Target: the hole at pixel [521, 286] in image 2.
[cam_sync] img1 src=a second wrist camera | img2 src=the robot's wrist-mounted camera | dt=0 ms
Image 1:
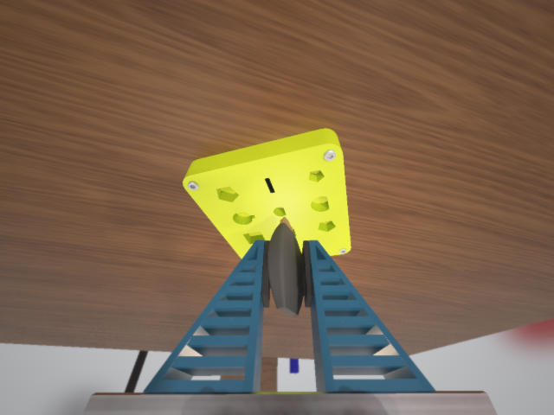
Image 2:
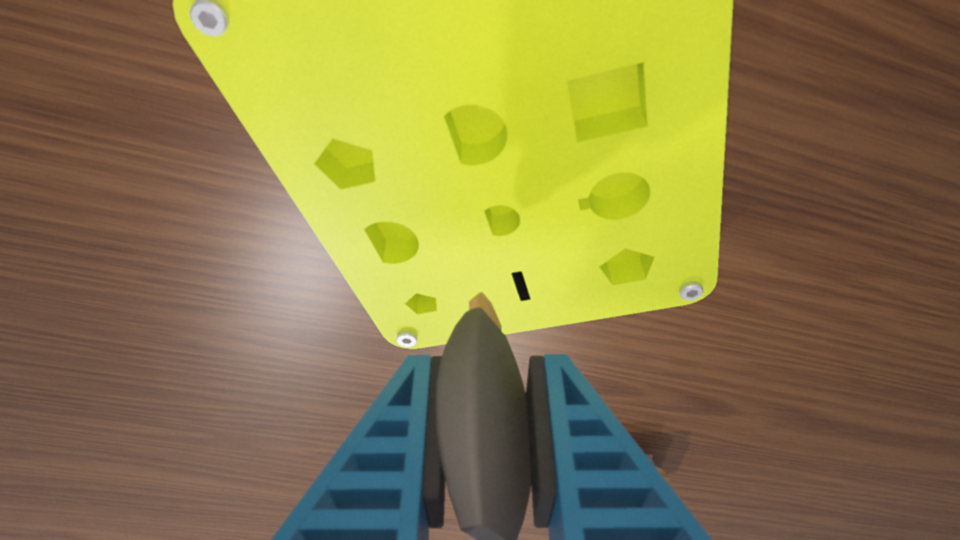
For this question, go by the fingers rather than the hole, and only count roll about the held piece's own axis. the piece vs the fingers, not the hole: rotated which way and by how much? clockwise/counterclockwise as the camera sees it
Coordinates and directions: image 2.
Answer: counterclockwise, 29°

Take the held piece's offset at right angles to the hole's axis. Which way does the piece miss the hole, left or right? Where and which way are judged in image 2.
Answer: left

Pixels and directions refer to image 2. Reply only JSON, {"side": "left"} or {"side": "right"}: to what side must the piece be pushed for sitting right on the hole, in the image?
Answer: {"side": "right"}

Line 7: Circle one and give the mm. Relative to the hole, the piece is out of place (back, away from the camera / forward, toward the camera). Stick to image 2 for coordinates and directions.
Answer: Forward, toward the camera, 11.2 mm

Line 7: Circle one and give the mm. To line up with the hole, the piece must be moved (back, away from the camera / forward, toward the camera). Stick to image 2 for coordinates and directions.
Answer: Back, away from the camera, 11.2 mm

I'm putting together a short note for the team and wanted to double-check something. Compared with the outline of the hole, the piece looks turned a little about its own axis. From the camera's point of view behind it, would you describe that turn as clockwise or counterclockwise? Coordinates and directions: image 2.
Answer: Counterclockwise

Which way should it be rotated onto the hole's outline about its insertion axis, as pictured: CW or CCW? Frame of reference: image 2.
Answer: CW

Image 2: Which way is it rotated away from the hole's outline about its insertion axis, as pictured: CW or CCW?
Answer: CCW
